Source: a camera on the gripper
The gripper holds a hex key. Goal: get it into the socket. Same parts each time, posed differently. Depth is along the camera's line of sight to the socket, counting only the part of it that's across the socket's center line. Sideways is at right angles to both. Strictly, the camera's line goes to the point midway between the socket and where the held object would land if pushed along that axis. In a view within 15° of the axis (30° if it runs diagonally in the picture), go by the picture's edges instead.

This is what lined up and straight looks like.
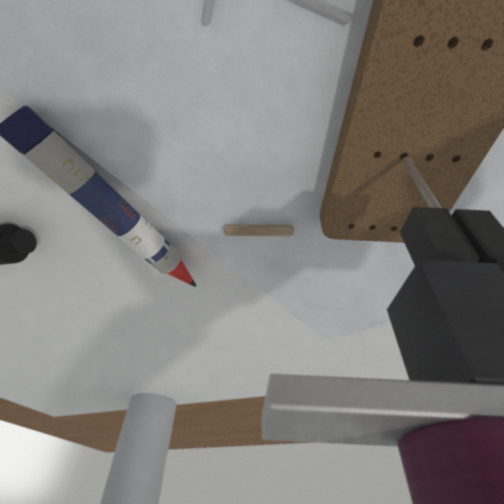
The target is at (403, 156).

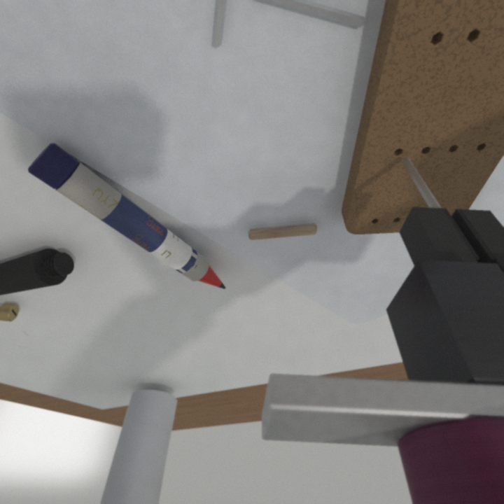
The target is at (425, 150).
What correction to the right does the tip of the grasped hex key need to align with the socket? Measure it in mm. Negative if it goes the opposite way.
8.4
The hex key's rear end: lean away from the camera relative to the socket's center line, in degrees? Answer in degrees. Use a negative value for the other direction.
-4
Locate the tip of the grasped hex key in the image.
(405, 159)
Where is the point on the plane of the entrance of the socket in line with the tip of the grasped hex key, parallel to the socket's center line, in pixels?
(403, 156)
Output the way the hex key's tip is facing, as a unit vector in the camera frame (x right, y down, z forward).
[0.04, -0.72, 0.69]

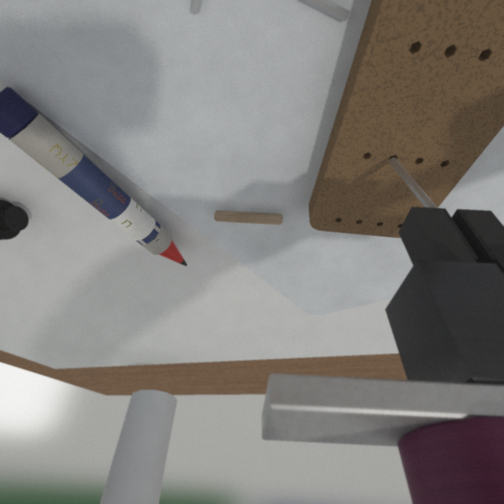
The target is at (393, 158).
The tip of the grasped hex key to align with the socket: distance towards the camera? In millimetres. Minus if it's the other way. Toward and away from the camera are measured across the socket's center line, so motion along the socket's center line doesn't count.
-1.1
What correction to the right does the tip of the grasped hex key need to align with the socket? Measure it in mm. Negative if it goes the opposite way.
0.4
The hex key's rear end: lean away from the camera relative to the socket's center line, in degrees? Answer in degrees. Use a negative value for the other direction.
-2
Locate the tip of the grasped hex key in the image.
(392, 160)
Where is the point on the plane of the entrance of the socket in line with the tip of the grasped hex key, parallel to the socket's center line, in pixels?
(391, 157)
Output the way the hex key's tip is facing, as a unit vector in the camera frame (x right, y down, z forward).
[-0.09, -0.72, 0.69]

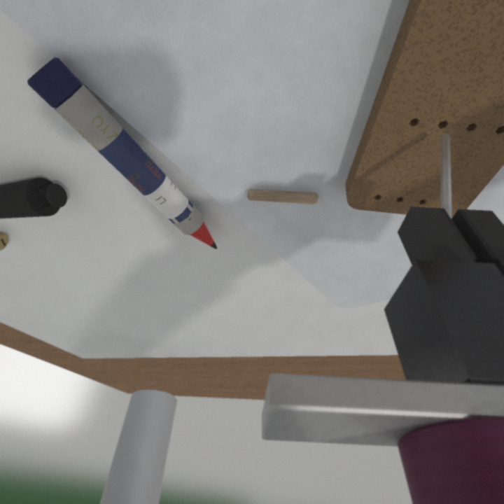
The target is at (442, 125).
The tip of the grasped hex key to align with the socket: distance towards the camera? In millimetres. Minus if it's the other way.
-0.9
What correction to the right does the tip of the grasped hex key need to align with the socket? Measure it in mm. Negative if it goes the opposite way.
0.9
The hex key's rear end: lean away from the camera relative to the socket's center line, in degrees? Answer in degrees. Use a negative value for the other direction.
3
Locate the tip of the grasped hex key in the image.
(445, 136)
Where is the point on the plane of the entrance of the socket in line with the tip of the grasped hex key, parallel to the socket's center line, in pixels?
(439, 125)
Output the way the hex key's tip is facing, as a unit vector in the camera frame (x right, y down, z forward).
[0.26, -0.87, 0.42]

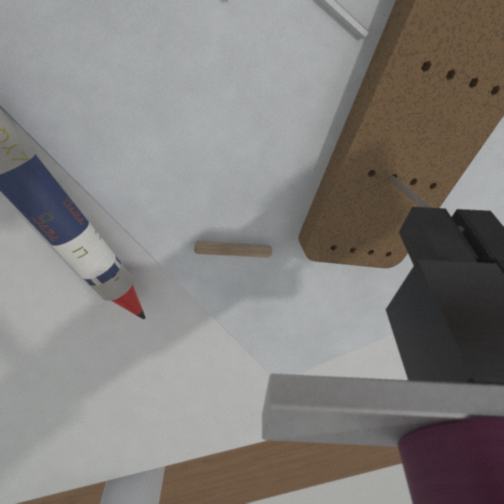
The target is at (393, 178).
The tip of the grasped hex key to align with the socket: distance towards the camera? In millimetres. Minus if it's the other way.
-1.6
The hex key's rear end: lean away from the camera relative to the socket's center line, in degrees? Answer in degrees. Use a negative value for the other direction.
-8
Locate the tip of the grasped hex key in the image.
(390, 177)
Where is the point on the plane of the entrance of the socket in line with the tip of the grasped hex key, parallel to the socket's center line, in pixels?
(390, 177)
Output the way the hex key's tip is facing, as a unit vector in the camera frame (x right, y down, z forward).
[-0.05, -0.56, 0.83]

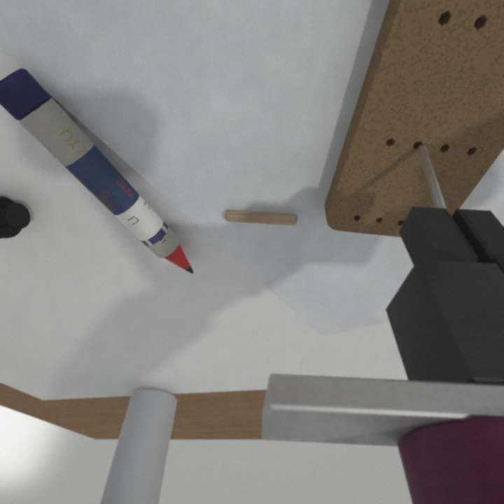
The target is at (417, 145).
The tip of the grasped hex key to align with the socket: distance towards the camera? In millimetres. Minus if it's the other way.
0.9
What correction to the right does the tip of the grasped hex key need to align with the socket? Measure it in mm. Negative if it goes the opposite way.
-0.8
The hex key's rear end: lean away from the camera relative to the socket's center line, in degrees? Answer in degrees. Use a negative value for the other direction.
3
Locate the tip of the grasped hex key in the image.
(421, 147)
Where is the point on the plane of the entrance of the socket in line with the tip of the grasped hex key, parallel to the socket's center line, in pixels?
(420, 145)
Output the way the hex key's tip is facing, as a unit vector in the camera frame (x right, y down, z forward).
[0.13, -0.81, 0.57]

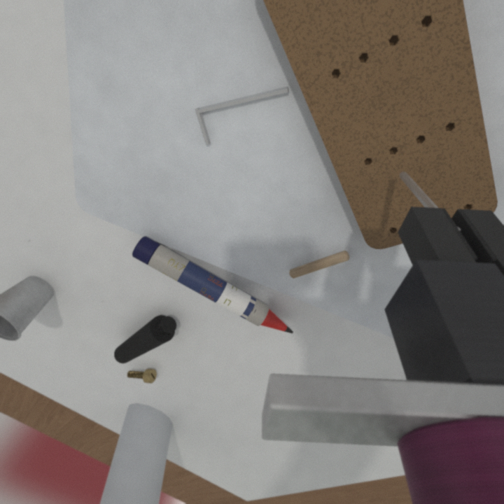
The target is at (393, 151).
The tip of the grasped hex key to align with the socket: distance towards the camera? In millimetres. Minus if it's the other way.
8.4
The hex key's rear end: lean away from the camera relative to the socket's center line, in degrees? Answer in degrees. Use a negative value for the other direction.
5
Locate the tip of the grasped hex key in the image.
(402, 174)
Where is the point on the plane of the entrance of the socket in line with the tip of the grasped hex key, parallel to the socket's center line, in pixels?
(398, 166)
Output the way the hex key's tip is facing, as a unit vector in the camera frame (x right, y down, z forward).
[0.07, -0.59, 0.80]

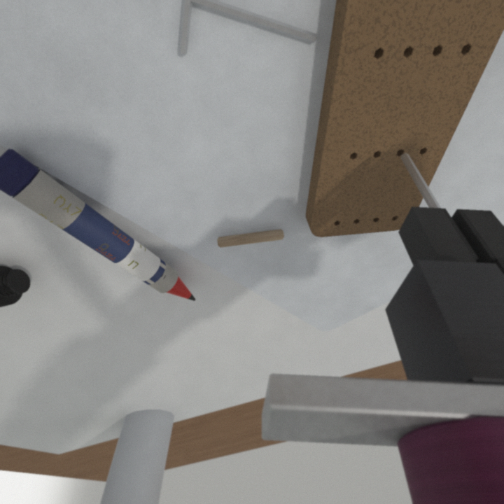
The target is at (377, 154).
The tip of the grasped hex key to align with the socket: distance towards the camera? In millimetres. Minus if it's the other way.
-1.8
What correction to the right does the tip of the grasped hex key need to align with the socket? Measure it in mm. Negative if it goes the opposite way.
-8.0
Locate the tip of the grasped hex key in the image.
(404, 156)
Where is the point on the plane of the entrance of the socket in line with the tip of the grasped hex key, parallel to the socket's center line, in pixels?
(389, 140)
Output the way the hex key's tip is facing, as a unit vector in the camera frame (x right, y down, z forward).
[0.02, -0.75, 0.66]
